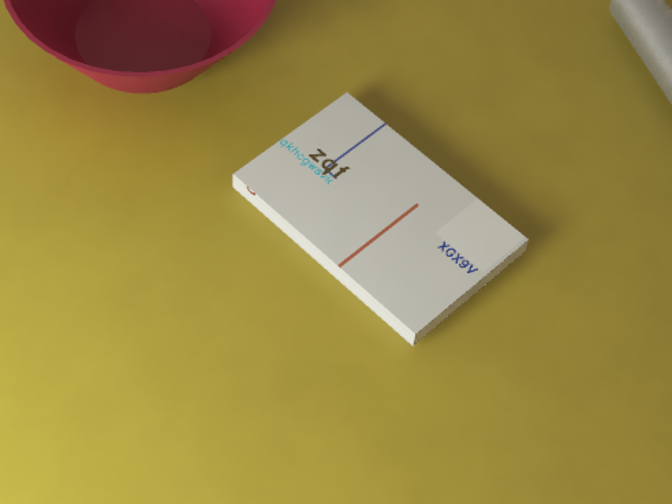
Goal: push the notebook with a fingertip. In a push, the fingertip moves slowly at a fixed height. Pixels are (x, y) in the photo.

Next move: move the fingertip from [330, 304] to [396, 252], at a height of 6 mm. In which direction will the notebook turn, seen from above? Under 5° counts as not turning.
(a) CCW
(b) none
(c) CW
a
